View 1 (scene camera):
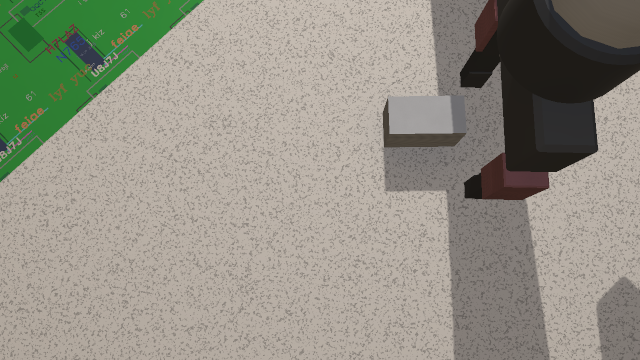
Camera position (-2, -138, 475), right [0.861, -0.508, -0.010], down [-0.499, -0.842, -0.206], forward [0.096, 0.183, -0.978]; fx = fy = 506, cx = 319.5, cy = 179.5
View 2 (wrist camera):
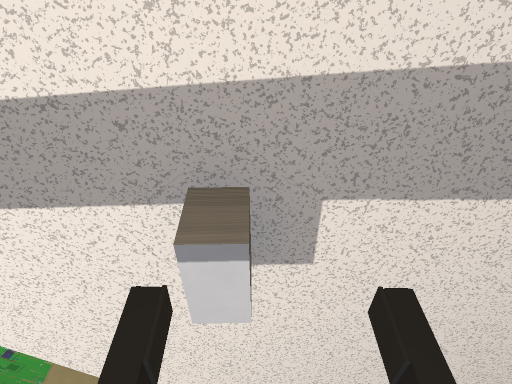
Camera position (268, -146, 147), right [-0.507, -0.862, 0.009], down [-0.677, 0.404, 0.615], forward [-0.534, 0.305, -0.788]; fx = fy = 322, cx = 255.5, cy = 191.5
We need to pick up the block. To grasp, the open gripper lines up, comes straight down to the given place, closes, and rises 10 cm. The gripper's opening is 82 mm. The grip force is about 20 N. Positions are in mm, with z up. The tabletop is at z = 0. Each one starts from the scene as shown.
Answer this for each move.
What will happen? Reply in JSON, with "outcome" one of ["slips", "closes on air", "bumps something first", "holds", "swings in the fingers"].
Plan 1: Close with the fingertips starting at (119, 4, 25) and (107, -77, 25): {"outcome": "slips"}
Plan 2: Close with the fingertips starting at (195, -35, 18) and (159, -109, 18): {"outcome": "holds"}
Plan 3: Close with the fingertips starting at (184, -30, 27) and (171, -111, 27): {"outcome": "holds"}
